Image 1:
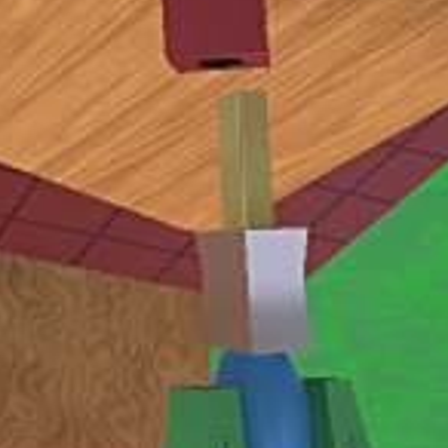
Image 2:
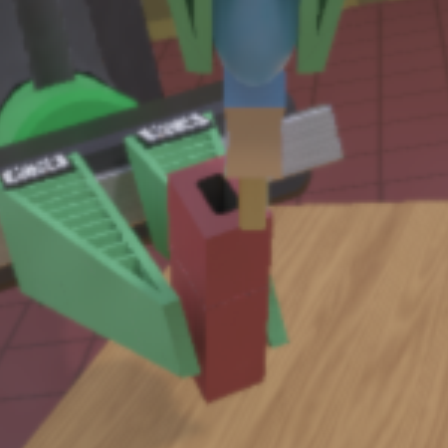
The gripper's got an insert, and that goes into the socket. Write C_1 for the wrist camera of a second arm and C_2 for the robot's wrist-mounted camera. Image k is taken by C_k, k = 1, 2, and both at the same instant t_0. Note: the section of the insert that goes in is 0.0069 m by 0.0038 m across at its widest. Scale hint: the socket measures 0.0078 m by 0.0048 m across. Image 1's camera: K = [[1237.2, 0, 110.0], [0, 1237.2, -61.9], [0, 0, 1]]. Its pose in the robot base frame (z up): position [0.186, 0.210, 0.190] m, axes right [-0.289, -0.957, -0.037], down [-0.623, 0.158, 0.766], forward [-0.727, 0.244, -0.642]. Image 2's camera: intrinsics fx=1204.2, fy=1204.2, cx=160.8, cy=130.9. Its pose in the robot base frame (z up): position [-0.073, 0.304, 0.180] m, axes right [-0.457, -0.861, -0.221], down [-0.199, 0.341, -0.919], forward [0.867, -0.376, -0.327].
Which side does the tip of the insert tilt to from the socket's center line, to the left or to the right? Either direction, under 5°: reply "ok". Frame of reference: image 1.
ok

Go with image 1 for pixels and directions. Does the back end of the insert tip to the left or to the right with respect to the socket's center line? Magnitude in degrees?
1° left

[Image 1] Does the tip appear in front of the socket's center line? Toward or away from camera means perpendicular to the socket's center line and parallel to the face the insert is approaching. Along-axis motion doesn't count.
no

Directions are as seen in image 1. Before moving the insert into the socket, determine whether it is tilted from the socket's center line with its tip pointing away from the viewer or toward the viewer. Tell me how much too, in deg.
0°

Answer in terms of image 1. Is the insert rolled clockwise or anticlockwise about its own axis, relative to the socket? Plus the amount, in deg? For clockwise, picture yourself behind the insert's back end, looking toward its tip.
26° clockwise
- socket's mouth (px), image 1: [220, 63]
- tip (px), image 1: [240, 93]
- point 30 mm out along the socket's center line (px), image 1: [240, 346]
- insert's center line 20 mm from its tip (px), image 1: [251, 272]
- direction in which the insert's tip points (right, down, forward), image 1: [-0.03, -0.97, 0.22]
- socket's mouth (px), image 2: [219, 193]
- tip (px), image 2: [252, 211]
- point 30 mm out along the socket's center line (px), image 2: [219, 37]
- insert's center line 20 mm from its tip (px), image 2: [253, 110]
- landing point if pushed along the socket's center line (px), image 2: [251, 224]
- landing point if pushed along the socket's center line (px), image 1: [238, 69]
